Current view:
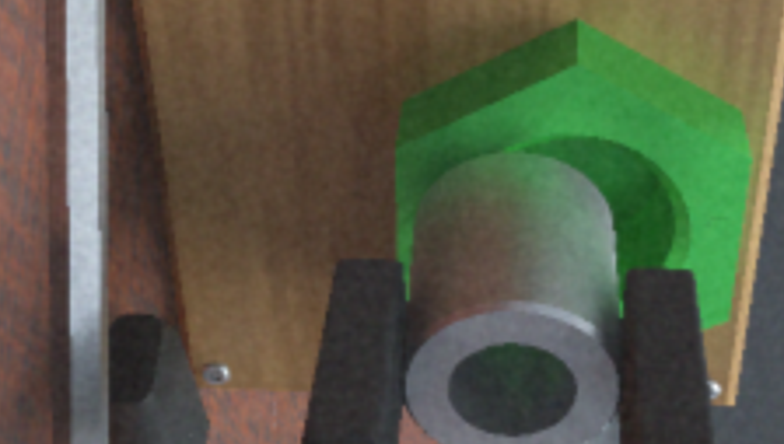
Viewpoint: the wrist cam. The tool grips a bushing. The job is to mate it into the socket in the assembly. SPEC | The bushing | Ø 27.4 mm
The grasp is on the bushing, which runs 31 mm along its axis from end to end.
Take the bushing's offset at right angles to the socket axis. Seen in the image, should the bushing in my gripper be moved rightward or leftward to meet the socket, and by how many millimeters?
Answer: Rightward, 7.6 mm
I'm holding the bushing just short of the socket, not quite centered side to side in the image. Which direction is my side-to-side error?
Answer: Leftward.
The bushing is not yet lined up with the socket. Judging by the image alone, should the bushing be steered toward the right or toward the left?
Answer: Toward the right
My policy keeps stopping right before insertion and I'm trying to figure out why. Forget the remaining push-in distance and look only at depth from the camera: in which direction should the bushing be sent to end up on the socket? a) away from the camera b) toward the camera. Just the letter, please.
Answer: a
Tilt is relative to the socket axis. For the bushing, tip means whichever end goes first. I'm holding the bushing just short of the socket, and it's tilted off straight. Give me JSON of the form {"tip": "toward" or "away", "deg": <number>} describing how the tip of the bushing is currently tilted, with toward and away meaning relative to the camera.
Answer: {"tip": "toward", "deg": 2}
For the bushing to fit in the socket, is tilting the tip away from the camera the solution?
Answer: Yes
